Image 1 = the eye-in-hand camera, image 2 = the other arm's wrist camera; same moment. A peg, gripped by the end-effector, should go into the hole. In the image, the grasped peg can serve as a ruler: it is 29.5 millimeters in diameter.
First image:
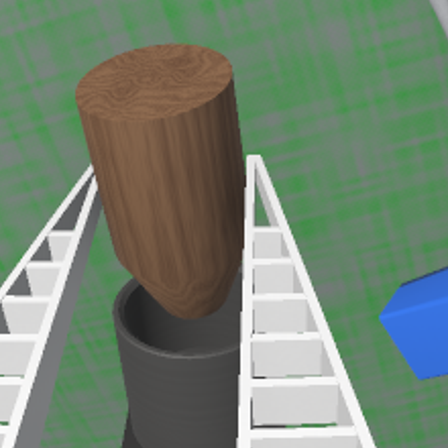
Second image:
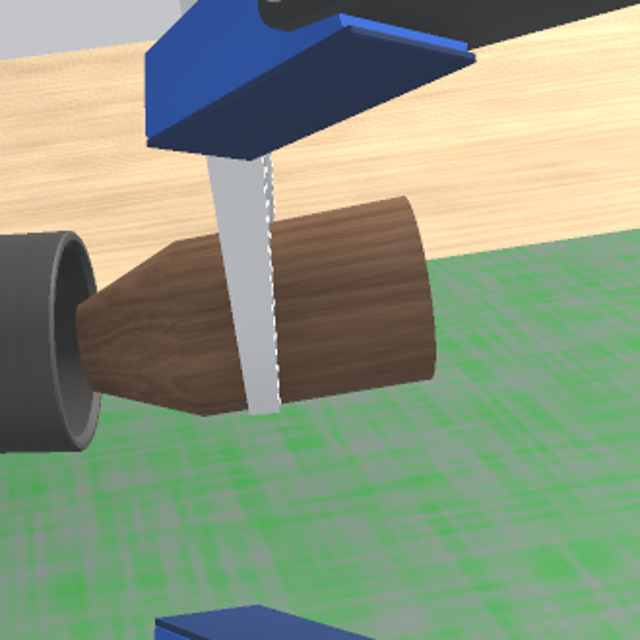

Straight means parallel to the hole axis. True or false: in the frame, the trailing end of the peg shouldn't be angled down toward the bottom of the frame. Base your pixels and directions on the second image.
False
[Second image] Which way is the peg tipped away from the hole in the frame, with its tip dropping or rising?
dropping
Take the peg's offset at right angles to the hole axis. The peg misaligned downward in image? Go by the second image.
Yes
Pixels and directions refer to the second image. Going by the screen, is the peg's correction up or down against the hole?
The correction is up on the screen.
